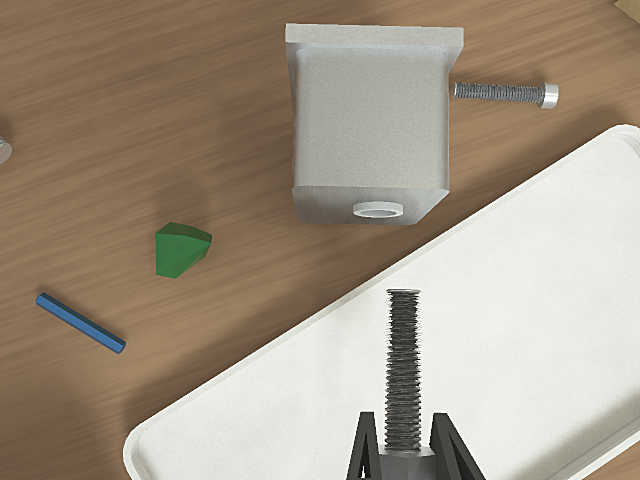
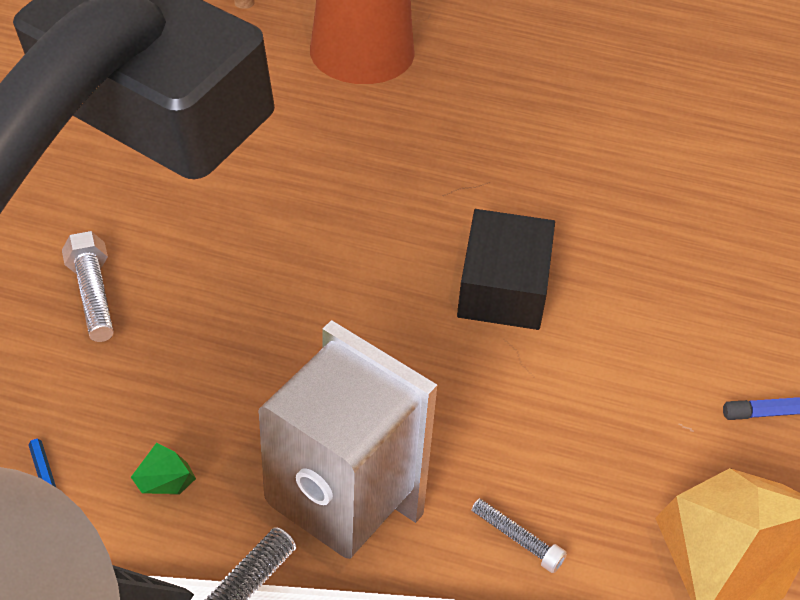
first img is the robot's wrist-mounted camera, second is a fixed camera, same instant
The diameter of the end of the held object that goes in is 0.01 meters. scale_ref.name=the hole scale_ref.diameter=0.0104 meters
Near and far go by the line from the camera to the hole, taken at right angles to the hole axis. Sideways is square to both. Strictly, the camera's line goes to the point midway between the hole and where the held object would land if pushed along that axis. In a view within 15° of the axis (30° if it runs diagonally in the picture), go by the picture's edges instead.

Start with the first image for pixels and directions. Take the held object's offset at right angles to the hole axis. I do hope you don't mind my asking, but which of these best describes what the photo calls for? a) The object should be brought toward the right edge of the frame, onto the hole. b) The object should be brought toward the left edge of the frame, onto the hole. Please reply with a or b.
b
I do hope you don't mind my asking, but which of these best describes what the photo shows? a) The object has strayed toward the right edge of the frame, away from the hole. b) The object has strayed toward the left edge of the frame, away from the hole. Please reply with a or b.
a
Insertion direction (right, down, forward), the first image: [0.02, -0.99, 0.13]
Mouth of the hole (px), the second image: [312, 489]
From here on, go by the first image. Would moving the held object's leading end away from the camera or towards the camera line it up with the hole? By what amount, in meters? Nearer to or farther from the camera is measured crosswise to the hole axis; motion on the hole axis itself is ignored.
0.0035 m away
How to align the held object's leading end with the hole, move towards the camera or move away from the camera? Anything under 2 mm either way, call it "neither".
Away
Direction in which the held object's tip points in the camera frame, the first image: [0.02, -0.99, 0.12]
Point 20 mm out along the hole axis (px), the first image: [377, 284]
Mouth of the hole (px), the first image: [378, 213]
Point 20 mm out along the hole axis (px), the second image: [271, 530]
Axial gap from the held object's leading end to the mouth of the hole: 0.0216 m
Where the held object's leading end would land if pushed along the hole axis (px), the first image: [404, 211]
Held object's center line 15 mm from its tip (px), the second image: [252, 572]
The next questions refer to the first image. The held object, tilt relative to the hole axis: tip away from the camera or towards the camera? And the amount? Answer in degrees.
0 degrees
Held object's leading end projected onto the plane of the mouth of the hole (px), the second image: [328, 492]
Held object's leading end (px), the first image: [403, 289]
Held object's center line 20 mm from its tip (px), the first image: [403, 364]
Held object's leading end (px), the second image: [284, 538]
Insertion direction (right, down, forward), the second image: [0.60, -0.58, 0.55]
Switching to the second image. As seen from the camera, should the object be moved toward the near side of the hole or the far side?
far
